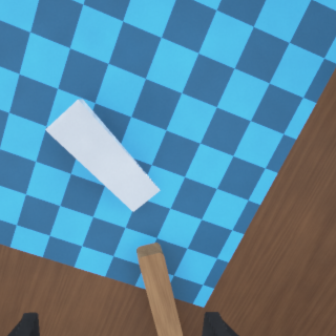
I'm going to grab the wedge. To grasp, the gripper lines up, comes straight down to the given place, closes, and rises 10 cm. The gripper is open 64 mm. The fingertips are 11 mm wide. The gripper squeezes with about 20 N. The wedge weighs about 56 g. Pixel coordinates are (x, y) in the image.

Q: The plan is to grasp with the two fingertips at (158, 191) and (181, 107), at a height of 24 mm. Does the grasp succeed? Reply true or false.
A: false
